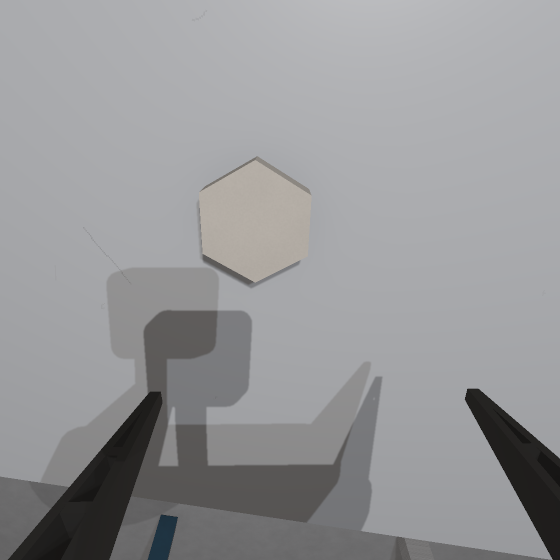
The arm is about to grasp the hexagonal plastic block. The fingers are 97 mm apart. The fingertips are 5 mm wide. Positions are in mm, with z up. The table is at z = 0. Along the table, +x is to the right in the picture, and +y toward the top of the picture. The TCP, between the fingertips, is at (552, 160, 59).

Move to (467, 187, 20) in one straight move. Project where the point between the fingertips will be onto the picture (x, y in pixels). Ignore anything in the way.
(89, 271)

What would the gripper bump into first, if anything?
Nothing

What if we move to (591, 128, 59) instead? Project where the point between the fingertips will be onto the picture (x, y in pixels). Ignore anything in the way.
(419, 466)

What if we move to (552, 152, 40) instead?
(308, 377)
